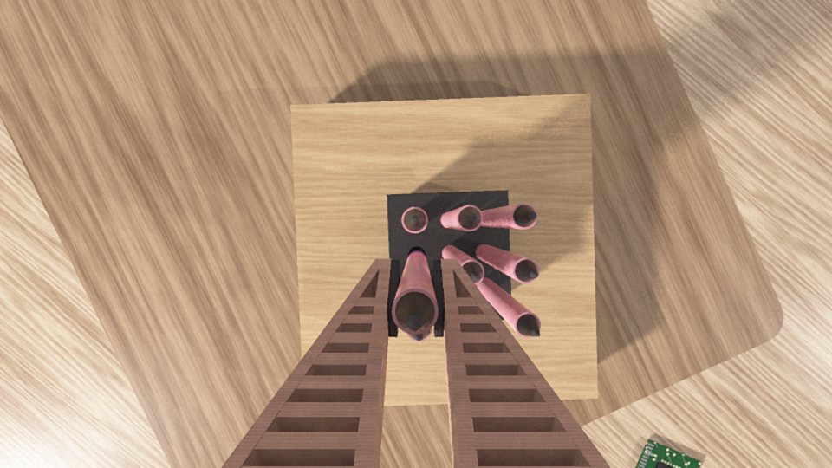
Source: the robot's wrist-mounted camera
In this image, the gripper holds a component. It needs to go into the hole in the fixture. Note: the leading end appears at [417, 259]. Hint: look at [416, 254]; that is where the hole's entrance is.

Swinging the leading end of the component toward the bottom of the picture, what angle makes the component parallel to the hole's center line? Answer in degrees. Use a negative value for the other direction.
0
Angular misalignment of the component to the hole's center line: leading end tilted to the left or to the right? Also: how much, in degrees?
0 degrees
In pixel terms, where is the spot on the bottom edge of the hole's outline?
[416, 263]
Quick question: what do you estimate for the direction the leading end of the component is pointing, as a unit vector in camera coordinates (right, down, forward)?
[0.01, -0.02, 1.00]
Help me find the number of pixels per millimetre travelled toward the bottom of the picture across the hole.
2.2
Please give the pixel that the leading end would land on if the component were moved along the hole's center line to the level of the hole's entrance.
[417, 254]
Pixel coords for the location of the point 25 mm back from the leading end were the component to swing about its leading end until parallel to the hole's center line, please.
[417, 266]
